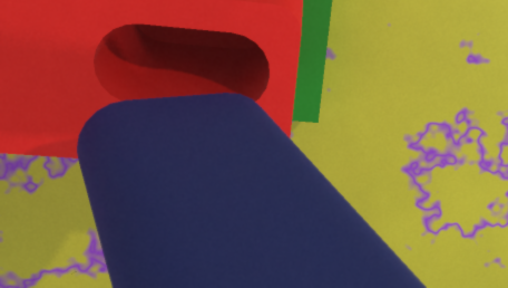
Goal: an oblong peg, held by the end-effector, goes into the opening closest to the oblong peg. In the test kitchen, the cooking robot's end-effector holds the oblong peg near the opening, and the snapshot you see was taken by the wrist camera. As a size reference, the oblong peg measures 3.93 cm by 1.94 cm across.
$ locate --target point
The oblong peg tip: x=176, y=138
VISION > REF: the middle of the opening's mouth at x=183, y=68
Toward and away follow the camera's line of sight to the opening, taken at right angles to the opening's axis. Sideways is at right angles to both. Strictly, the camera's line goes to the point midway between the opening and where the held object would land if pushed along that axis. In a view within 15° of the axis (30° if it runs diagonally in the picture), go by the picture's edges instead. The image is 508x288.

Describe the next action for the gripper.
Tilt the oblong peg's back end 15° left and 11° farther from the camera, pivoting on its tip. Twist it 4° clockwise, as seen from its back end. Move the oblong peg 3.9 mm left and 6.3 mm closer to the camera. Then push it straight in.
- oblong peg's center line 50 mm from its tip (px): x=229, y=232
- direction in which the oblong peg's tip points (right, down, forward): [-0.45, -0.20, 0.87]
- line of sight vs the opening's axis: 21°
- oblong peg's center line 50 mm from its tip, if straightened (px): x=132, y=266
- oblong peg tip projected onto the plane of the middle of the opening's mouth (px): x=190, y=97
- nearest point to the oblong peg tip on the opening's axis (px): x=167, y=107
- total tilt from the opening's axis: 19°
